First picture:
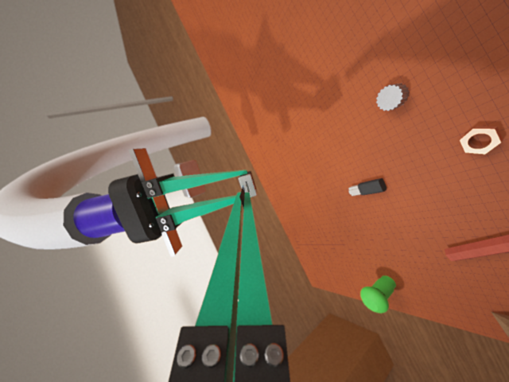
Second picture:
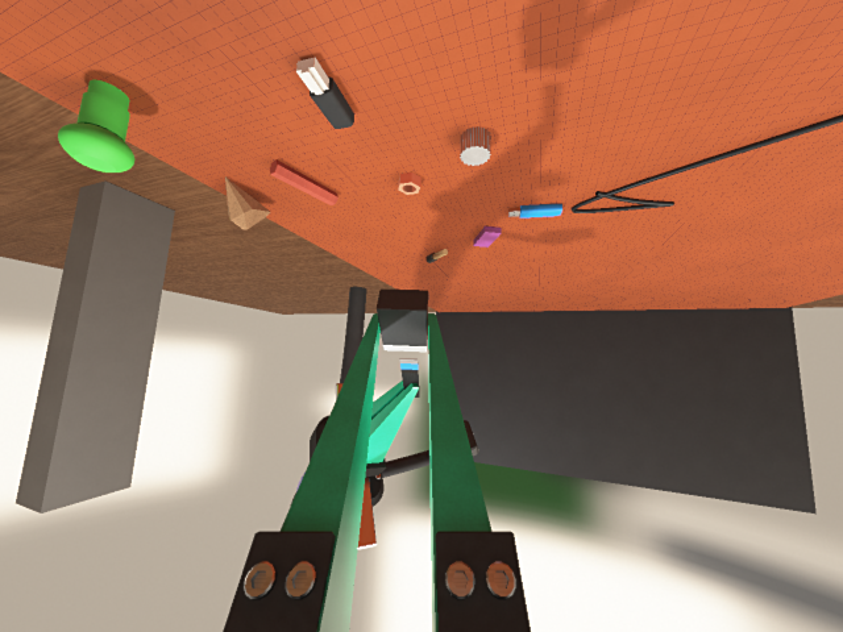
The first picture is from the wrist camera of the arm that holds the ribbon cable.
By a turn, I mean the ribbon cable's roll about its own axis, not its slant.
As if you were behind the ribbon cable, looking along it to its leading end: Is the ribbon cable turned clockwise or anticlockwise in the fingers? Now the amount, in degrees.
16.5 degrees anticlockwise
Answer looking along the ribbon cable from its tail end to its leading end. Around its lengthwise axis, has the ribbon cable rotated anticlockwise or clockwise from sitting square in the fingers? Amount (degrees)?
16.5 degrees anticlockwise
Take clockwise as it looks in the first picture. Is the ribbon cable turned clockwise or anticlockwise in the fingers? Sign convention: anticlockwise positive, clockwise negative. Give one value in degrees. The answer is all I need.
+16.5
